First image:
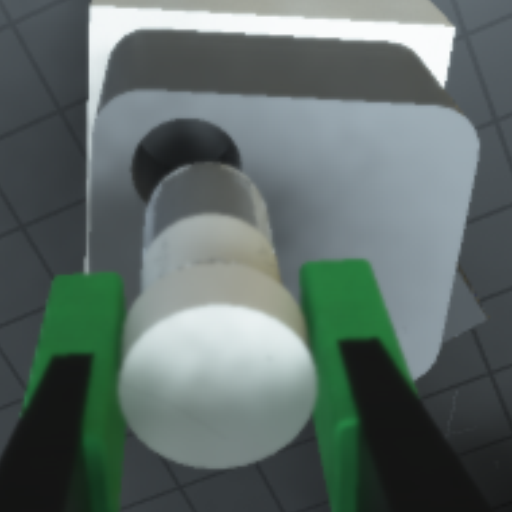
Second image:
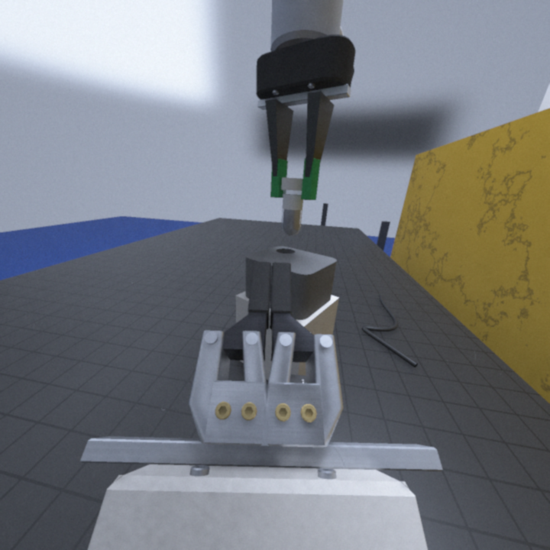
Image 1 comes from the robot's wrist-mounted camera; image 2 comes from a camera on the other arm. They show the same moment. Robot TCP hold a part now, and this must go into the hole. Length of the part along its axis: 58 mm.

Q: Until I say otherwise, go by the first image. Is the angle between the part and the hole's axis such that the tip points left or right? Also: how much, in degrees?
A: 0°
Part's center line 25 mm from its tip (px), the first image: (209, 263)
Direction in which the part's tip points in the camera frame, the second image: [-0.05, 0.93, 0.37]
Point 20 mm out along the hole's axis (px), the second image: (286, 233)
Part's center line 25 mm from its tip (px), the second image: (292, 212)
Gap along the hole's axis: 1.76 cm
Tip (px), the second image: (290, 235)
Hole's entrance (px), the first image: (186, 170)
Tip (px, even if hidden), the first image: (204, 197)
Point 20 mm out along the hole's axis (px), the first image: (187, 214)
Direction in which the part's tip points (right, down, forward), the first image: [-0.01, -0.42, 0.91]
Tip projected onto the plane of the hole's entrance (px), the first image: (202, 159)

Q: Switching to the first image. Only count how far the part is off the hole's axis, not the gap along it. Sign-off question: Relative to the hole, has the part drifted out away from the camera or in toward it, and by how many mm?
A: In toward the camera, 2.2 mm
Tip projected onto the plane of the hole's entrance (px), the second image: (289, 251)
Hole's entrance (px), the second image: (285, 250)
